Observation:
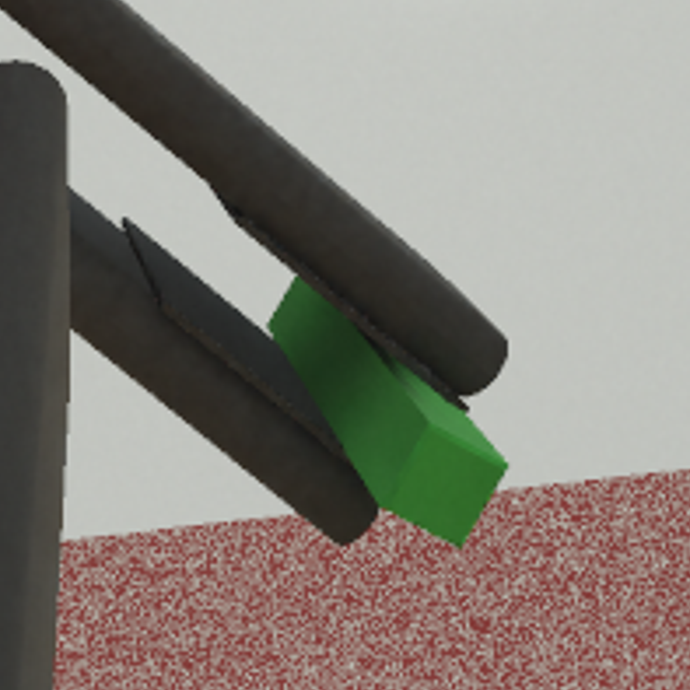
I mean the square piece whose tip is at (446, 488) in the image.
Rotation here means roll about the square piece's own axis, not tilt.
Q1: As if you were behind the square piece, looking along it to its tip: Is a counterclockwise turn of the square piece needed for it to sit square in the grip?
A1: yes
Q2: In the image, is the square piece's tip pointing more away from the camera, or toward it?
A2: toward
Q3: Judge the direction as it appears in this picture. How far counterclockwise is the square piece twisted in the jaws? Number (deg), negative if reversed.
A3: +11
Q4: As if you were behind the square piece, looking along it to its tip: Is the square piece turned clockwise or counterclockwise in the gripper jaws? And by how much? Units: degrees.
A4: clockwise, 11 degrees
